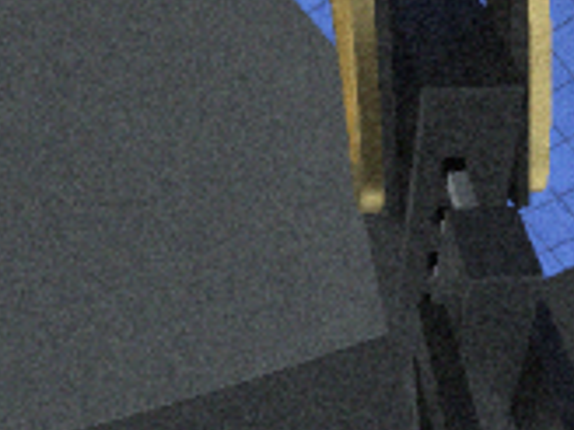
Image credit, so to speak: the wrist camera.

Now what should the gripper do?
It's lined up and straight, so push it straight in.
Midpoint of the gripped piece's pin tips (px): [445, 250]
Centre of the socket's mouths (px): [443, 239]
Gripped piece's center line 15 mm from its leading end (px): [466, 319]
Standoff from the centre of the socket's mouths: 2.1 mm
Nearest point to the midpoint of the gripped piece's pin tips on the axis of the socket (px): [446, 248]
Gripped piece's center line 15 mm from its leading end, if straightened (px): [466, 319]
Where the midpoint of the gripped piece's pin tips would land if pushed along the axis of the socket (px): [442, 241]
